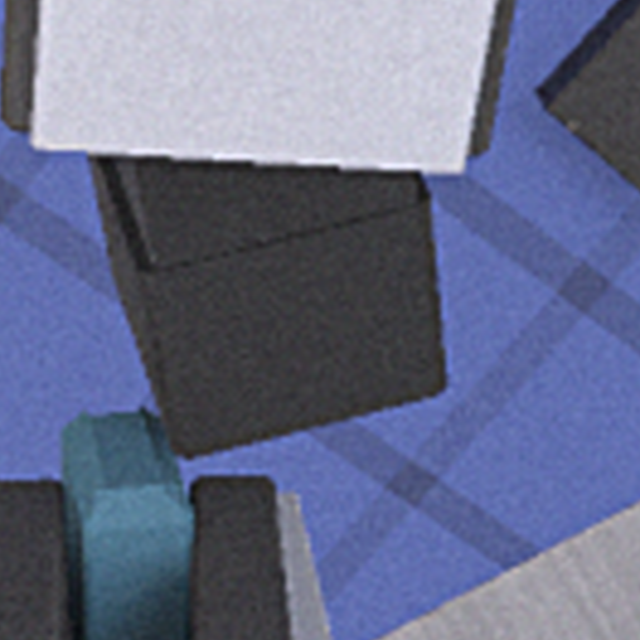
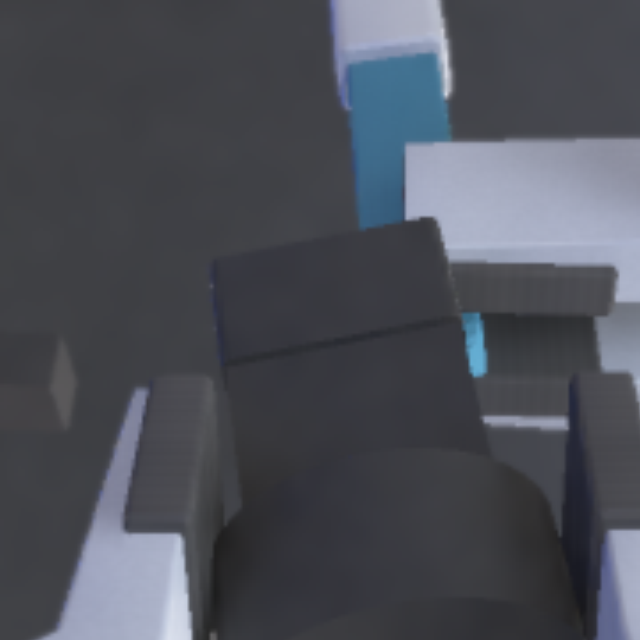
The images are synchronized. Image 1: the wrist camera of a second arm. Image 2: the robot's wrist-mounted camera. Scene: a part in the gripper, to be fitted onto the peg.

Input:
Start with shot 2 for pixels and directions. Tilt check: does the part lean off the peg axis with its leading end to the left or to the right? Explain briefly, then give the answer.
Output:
Leading end at (335, 301)
30 mm back along its center line: (379, 538)
If it were straight, that would be at (347, 499)
The difference has a component of 27.6 px to the right
At about 11.7 px/mm, that's 27.6 / 11.7 = 2.4 mm
Its back end leans asin(2.4 / 30) = 5° that way, so its leading end points to the left
So: left

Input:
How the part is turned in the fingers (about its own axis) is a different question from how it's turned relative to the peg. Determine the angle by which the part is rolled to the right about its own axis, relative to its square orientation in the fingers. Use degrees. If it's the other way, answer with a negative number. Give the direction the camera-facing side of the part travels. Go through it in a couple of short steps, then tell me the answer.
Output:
Across its leading end, its midline runs from (223, 323) to (446, 279)
Square in the fingers, that would run from (221, 313) to (447, 289)
So it's rolled about 7° to the left
So: -7

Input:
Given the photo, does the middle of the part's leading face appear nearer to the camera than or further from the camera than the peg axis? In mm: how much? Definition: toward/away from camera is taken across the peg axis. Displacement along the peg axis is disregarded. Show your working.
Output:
Shot 2: leading end at (335, 301), peg at (428, 364)
Shot 1: leading end at (272, 328), peg at (124, 449)
Let g be the gap along the axis, d the offset away from shot 2's camera, and s the offset to the right in shot 2
s ≈ -8.7 mm
In shot 2 it looks -7.2 mm out along the axis: 0.58 g + 0.81 d + 0.03 s = -7.2
In shot 1 it looks 7.4 mm out along the axis: 0.84 g - 0.06 d - 0.54 s = 7.4
Solving: g = 2.5 mm, d = -10.3 mm
So: nearer, 10.3 mm

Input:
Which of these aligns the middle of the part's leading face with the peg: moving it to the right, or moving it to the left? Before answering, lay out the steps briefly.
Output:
Leading end at (335, 301), peg at (428, 364)
Gap along the axis ≈ 2.5 mm
Pushed straight on, it lands at (334, 286)
Its miss has a component of 86.9 px to the left
Scale that way ≈ 10.03 px/mm
Offset = 86.9 / 10.03 = 8.7 mm
So: right

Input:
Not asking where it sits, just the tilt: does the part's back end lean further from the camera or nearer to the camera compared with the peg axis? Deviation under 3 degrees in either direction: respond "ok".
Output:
further

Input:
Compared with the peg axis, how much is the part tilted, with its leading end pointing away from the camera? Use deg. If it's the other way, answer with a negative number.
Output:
-10

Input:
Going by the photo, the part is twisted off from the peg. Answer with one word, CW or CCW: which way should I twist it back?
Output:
CW

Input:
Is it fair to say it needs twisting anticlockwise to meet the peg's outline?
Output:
No
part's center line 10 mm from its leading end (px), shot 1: (252, 193)
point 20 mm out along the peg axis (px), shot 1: (122, 142)
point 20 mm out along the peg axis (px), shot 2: (444, 489)
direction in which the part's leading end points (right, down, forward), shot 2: [-0.15, -0.78, 0.61]
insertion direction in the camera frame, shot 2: [-0.06, -0.67, 0.74]
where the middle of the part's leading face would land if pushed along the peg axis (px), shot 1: (271, 363)
